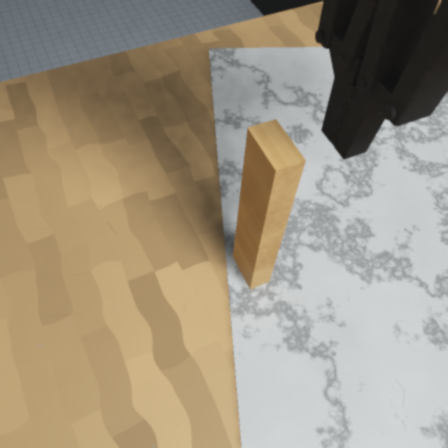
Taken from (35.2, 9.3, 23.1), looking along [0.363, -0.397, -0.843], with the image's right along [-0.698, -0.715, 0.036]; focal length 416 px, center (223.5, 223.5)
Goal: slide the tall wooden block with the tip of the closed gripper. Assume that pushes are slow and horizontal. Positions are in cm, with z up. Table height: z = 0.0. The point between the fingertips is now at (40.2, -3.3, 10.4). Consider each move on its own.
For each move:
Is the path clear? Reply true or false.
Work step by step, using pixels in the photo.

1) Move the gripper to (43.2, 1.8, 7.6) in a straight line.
Path of the gripper's tip: (343, 140) to (206, 202)
Height above the table: 10.4 cm to 7.6 cm
After 2.2 cm, a finger hits the tall wooden block at (304, 160).
Answer: false

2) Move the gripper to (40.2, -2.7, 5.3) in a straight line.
Path of the gripper's tip: (343, 140) to (308, 215)
Height above the table: 10.4 cm to 5.3 cm
Nothing is in the way.
Answer: true

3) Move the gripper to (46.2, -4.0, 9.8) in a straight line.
Path of the gripper's tip: (343, 140) to (250, 73)
Height above the table: 10.4 cm to 9.8 cm
Nothing is in the way.
Answer: true

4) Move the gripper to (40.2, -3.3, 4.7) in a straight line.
Path of the gripper's tip: (343, 140) to (313, 215)
Height above the table: 10.4 cm to 4.7 cm
Nothing is in the way.
Answer: true
